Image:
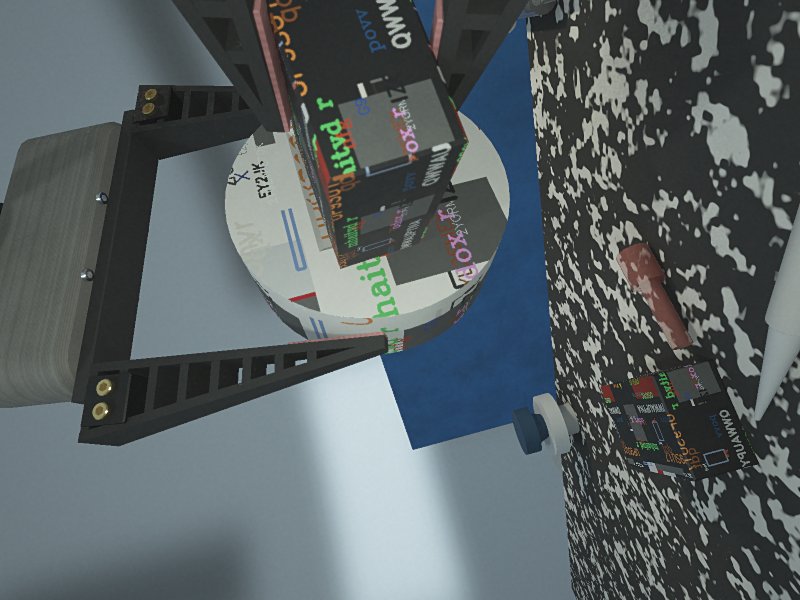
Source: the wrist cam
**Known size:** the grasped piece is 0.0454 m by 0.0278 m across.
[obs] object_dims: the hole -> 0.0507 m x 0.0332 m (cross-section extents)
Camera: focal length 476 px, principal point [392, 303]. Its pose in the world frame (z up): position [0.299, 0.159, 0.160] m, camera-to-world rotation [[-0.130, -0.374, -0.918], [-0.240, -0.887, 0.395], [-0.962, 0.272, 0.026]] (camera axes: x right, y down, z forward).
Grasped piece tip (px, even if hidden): [358, 193]
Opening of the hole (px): [352, 174]
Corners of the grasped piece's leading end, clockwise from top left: [299, 145], [373, 124], [417, 242], [341, 266]
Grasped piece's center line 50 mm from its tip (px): [359, 111]
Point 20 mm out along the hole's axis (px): [347, 133]
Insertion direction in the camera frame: [-0.01, 0.41, 0.91]
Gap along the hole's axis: 6.4 mm
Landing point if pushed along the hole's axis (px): [359, 205]
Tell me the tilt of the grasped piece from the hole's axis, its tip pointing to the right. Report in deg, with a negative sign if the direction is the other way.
-2.2
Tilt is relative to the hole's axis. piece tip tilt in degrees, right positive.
-2.2
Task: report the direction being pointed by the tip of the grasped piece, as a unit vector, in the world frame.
[-0.95, 0.27, 0.14]
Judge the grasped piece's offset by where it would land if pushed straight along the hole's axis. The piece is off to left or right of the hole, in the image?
Right
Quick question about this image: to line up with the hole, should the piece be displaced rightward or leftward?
It should be displaced leftward.
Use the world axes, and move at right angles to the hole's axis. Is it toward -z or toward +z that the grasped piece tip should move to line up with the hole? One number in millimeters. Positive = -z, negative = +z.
+0.3
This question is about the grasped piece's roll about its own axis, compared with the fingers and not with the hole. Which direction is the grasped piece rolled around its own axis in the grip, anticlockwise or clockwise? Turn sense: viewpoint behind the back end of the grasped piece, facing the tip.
Anticlockwise
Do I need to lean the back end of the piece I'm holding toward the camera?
No.
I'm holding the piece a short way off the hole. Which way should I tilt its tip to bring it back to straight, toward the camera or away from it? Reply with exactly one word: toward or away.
toward
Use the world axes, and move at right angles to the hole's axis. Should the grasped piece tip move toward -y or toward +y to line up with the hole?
+y
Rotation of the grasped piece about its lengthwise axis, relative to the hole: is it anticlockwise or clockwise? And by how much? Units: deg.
Anticlockwise, 3.1°
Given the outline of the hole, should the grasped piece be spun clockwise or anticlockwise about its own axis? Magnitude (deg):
Clockwise, 3.1°
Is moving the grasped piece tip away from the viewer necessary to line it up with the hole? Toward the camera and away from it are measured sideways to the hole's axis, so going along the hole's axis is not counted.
Yes
